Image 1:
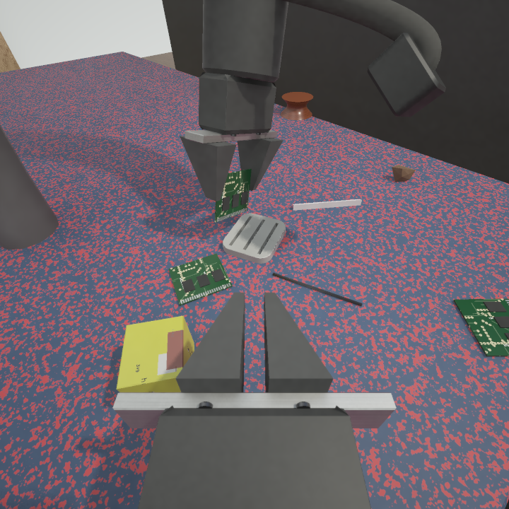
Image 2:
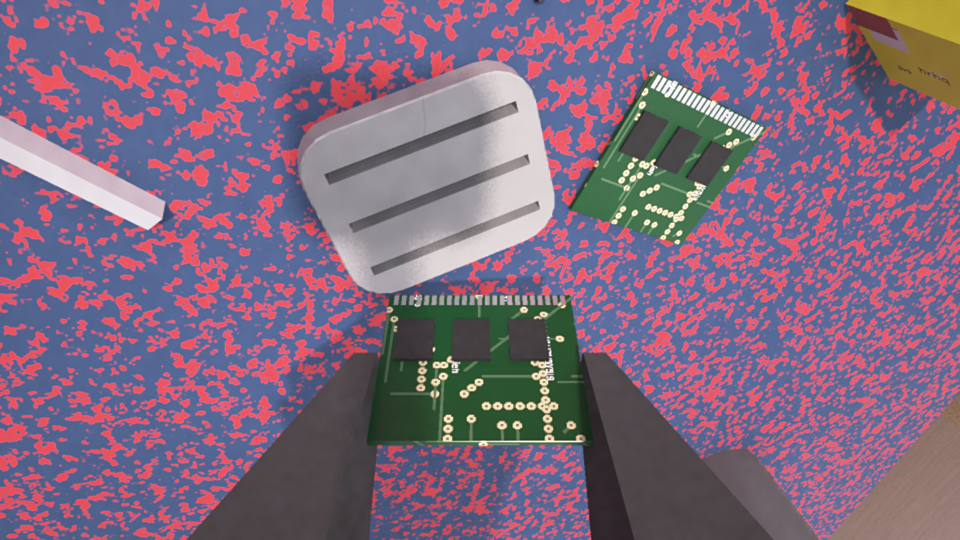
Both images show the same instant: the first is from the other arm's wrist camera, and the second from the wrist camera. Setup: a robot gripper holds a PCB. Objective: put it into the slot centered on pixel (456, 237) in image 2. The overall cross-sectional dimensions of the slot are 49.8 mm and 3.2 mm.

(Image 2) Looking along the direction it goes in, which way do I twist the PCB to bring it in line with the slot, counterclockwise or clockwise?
Twist it 14° counterclockwise.
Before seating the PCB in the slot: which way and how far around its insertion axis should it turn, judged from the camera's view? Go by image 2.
counterclockwise 14°
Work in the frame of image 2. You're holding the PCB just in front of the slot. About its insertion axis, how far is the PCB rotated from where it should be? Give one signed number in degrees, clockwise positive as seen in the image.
+14°
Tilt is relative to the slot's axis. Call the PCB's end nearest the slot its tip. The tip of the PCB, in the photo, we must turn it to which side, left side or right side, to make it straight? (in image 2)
left
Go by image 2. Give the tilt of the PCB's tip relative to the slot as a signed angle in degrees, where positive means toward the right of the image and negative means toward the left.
+17°
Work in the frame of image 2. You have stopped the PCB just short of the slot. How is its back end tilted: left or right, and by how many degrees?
Left, 17°
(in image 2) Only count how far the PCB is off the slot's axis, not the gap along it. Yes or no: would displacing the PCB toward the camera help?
Yes
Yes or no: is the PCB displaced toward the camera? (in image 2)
No
